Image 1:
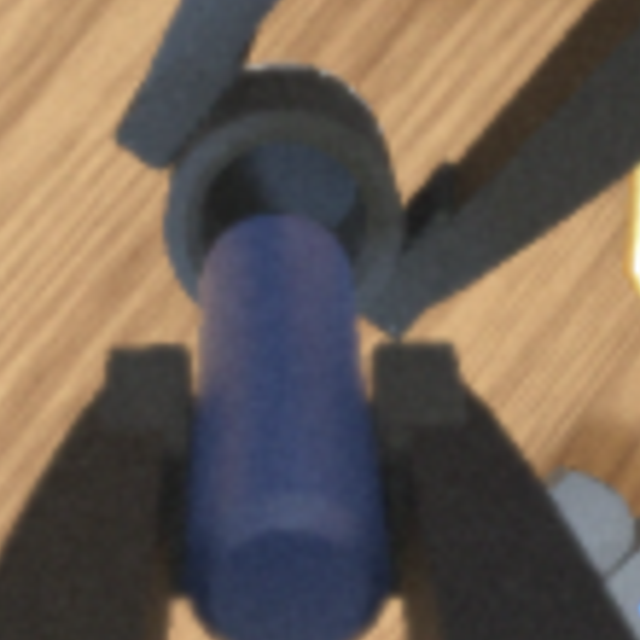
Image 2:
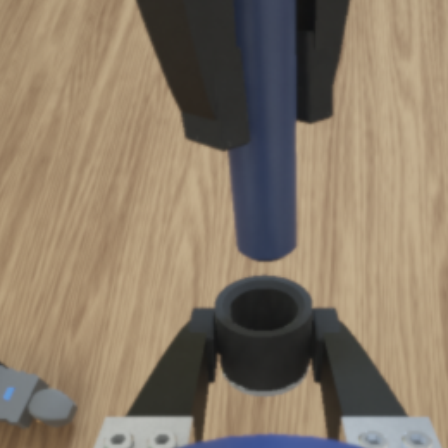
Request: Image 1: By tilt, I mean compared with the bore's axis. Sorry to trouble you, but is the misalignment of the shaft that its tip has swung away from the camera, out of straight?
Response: No

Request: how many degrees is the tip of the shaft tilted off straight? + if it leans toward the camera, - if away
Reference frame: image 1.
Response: +3°

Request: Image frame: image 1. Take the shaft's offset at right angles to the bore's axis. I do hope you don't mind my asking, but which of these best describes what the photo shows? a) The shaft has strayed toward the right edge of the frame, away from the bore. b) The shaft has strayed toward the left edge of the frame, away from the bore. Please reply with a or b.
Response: b

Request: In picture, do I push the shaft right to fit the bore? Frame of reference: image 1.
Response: Yes
